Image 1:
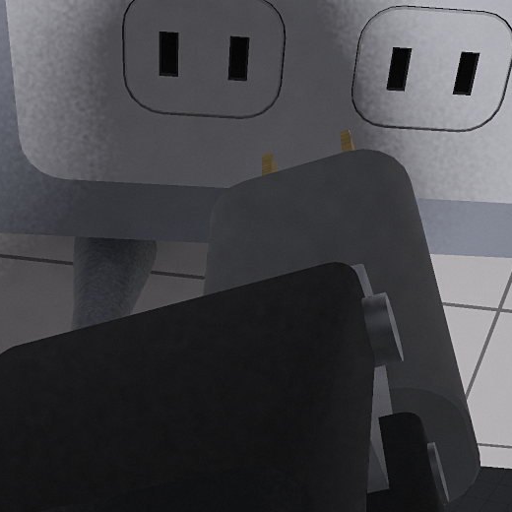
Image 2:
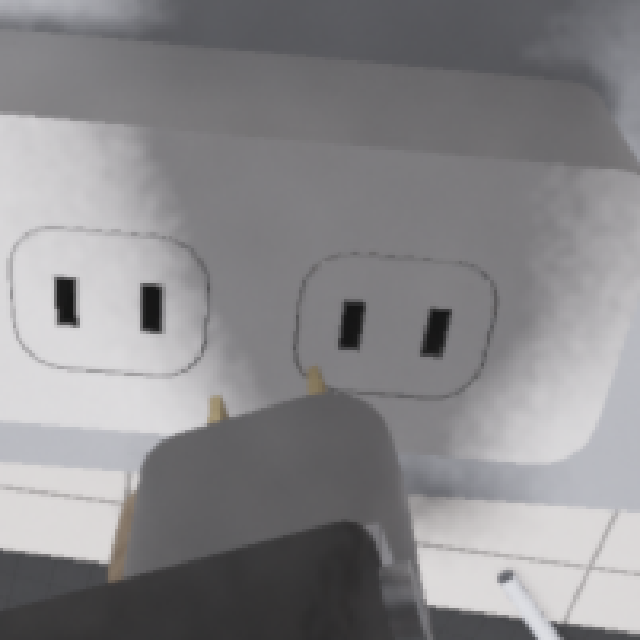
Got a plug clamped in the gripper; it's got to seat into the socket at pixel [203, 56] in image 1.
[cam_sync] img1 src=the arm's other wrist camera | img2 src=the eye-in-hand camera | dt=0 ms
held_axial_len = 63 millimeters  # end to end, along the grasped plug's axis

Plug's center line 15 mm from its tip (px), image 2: [271, 467]
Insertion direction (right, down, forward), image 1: [-0.04, -0.57, 0.82]
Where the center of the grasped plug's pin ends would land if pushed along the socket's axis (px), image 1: [300, 87]
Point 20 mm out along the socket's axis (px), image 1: [199, 100]

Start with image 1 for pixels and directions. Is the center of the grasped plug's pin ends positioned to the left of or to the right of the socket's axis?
Right

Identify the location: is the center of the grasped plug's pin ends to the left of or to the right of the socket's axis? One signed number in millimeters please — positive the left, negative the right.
-17.6

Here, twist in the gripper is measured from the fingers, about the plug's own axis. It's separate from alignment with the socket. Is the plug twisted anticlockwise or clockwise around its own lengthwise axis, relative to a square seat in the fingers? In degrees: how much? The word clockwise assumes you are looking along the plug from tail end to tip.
0°

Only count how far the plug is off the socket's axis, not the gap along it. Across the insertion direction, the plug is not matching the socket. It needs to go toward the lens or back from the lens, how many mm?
Toward the lens, 6.4 mm.

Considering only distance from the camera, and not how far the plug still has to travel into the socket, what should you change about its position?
Move it closer to the camera
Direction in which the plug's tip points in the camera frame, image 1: [-0.01, -0.62, 0.79]

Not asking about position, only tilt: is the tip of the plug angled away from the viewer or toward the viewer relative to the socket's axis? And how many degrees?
3° toward

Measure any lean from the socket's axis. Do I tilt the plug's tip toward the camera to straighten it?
No.

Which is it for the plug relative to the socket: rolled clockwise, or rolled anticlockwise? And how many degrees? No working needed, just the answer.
23° anticlockwise

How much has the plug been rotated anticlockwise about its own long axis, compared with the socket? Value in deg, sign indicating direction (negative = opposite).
+23

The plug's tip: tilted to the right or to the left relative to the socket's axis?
Right

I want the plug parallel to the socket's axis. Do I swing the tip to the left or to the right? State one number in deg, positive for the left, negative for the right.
+2
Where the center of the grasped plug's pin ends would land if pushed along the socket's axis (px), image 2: [275, 290]
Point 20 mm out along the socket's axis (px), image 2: [403, 403]
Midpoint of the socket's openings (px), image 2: [393, 329]
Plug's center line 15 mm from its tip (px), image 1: [314, 209]
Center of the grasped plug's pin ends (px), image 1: [310, 157]
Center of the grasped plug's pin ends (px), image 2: [271, 400]
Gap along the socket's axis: 29.1 mm

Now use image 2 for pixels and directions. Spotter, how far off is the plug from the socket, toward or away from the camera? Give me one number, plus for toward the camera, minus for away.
+7.5 mm

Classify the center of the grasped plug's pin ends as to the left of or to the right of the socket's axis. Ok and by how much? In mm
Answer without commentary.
17.1 mm left
